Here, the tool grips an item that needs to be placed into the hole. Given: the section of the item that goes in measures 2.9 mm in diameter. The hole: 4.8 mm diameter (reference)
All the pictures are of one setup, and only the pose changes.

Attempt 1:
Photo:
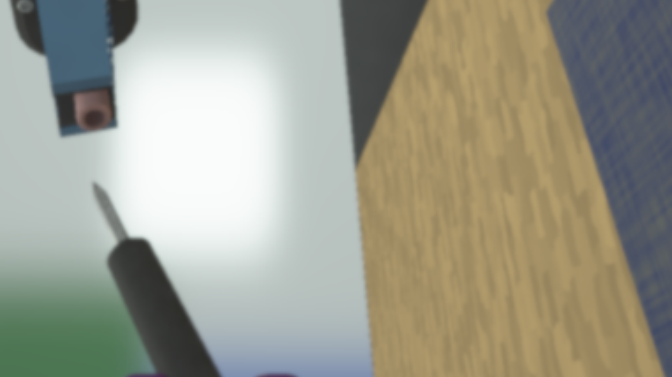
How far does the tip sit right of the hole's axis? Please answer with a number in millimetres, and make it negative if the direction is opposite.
-1.8
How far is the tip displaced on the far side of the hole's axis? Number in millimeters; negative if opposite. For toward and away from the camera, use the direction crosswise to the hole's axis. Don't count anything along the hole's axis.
0.1
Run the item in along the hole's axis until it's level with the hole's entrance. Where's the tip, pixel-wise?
(86, 120)

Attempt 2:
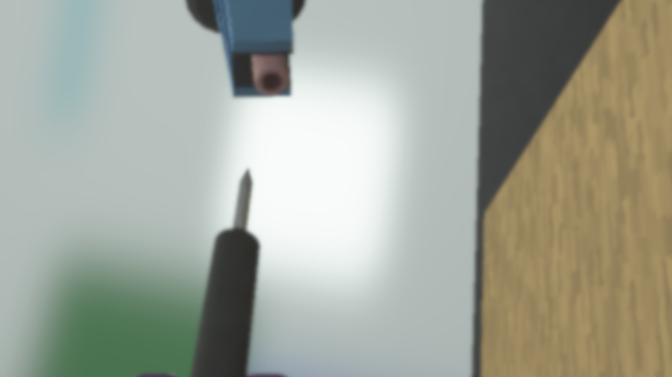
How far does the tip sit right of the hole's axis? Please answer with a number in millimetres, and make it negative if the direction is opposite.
-6.5
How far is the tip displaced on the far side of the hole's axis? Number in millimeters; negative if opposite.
8.1
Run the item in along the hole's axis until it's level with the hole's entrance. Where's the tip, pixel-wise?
(244, 115)

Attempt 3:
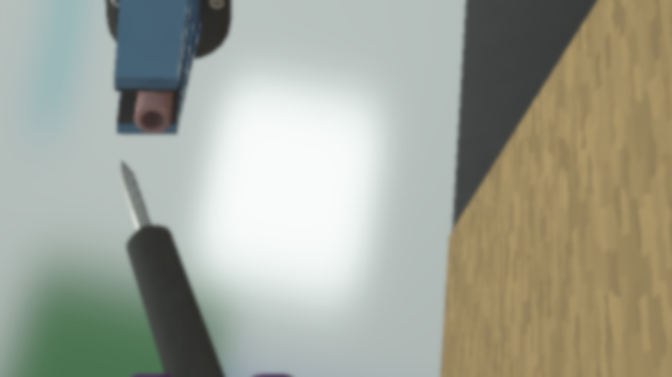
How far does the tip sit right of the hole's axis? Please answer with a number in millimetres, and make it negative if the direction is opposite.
-4.9
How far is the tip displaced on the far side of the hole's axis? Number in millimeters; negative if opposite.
1.9
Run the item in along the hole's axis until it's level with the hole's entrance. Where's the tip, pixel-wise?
(128, 124)

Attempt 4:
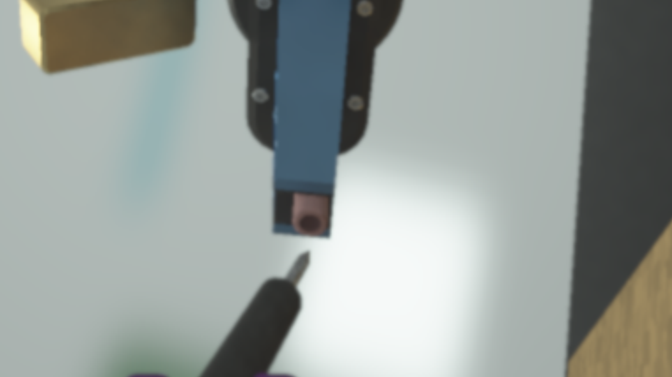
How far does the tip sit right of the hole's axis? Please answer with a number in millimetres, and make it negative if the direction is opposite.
0.0
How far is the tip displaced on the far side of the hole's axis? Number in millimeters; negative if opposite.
0.0
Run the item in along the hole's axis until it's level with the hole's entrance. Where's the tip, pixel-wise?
(310, 223)

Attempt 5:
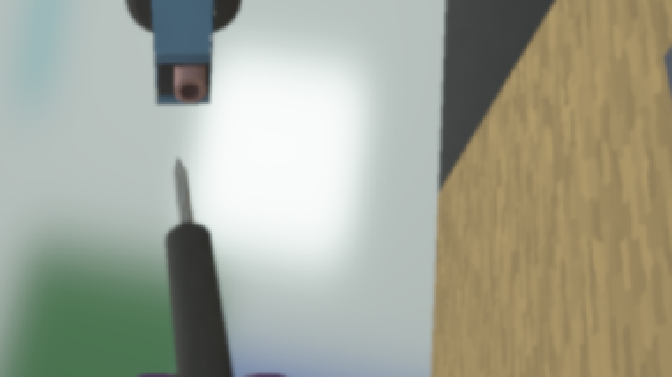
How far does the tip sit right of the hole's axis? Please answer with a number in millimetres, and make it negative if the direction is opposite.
-2.7
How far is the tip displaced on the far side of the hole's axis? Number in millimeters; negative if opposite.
-3.6
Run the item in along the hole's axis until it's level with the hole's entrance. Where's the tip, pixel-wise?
(178, 79)

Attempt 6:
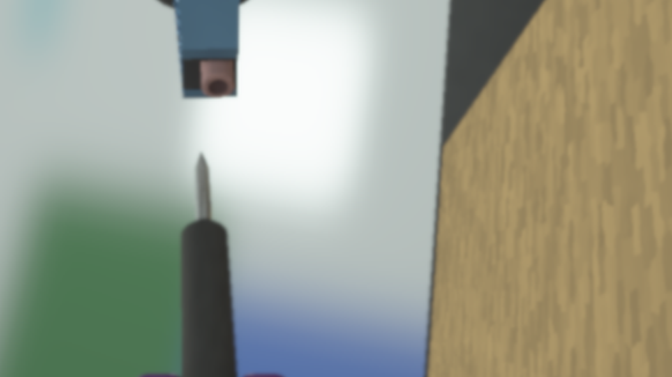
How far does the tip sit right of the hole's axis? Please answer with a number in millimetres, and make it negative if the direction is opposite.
-4.1
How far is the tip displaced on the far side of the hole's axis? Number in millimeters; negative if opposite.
-3.5
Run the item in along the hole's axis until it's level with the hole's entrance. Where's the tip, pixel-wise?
(199, 76)

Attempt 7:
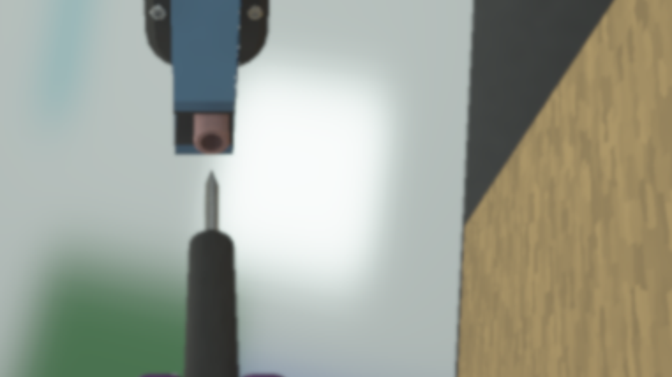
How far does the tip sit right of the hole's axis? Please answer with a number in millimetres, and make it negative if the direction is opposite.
0.0
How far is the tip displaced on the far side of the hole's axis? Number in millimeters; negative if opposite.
0.0
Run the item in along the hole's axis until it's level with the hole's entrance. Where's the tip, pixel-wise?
(211, 142)

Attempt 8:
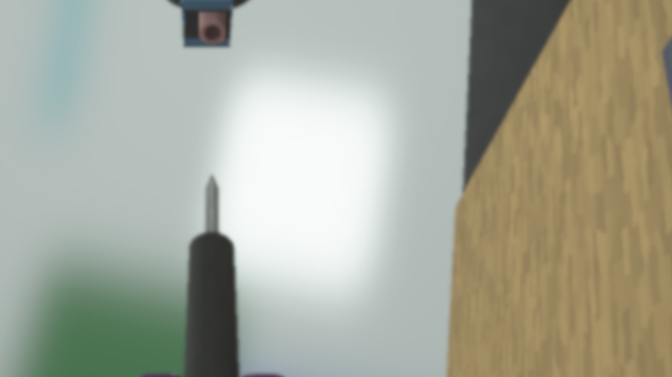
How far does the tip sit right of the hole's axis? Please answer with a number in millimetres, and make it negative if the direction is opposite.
-0.1
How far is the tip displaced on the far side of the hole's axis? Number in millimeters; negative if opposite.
-0.3
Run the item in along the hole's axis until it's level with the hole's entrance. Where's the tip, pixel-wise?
(212, 32)
